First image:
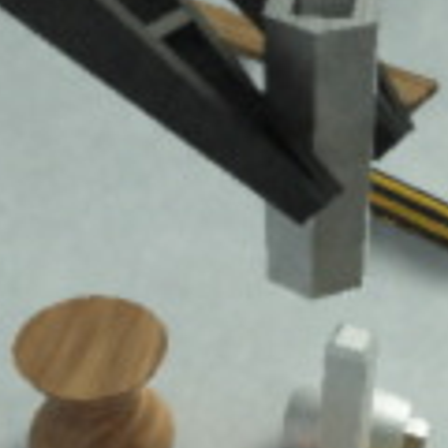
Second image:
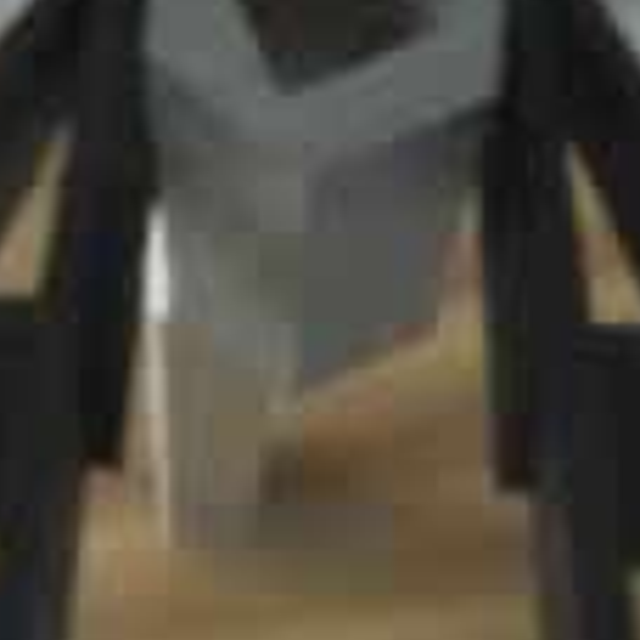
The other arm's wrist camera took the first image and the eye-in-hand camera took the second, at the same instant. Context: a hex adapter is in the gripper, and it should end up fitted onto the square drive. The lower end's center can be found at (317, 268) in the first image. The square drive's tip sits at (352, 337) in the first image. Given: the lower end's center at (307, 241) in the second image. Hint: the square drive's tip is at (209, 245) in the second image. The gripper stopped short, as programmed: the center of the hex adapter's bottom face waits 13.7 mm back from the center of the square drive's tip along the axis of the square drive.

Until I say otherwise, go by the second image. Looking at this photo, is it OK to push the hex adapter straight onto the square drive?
No. Roll the hex adapter 14° clockwise, as seen from its tail end. Shift the hex adapter 4.8 mm to the left and 3.3 mm further from the camera. Then push it straight on.

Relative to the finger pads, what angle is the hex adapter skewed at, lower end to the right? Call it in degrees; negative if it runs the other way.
-1
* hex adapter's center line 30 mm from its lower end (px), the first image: (322, 51)
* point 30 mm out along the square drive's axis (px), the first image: (367, 151)
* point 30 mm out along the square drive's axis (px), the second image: (212, 36)
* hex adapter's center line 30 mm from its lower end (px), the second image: (325, 24)
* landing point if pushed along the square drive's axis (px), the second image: (298, 320)
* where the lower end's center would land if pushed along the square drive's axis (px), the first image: (313, 347)
